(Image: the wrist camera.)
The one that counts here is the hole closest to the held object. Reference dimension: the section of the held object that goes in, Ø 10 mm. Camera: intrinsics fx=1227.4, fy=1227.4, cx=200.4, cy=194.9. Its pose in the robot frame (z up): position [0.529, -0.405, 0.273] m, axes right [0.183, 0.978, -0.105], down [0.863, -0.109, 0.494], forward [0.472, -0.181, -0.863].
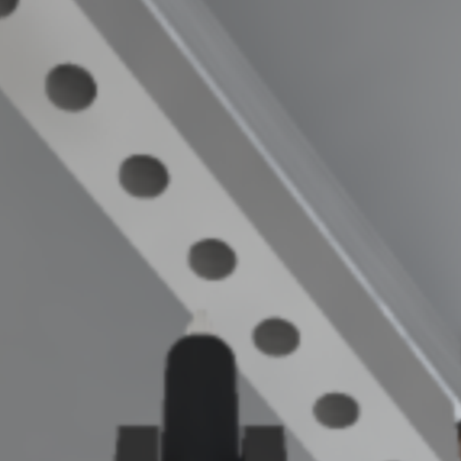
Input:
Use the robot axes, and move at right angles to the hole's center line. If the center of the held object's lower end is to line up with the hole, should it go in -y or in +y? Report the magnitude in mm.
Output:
-y, 1.1 mm
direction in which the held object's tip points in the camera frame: [0.00, -0.39, 0.92]
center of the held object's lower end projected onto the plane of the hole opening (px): (213, 242)
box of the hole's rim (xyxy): [187, 238, 236, 280]
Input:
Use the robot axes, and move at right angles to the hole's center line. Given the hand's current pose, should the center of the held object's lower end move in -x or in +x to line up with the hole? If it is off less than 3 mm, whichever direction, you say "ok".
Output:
+x
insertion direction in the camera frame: [0.10, -0.49, 0.86]
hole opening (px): (211, 259)
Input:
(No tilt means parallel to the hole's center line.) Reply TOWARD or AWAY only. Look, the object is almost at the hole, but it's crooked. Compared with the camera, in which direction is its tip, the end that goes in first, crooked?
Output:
AWAY
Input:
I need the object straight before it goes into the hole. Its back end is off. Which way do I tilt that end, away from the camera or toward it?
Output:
Away from the camera.
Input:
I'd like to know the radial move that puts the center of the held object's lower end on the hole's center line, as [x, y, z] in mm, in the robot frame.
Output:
[4.2, -1.1, 0.0]
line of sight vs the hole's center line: 33 degrees
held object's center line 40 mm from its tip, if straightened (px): (175, 451)
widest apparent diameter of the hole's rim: 50 px
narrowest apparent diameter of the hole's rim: 41 px
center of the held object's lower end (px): (200, 313)
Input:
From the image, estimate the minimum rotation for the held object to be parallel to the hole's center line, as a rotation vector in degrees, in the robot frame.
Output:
[7, 5, 0]
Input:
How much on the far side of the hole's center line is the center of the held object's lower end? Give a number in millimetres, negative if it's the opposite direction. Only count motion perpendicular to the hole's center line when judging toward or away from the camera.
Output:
-4.4
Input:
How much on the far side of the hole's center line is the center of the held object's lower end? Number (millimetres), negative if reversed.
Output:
-4.4
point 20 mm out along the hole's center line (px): (202, 313)
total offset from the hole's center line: 4.4 mm
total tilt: 9 degrees
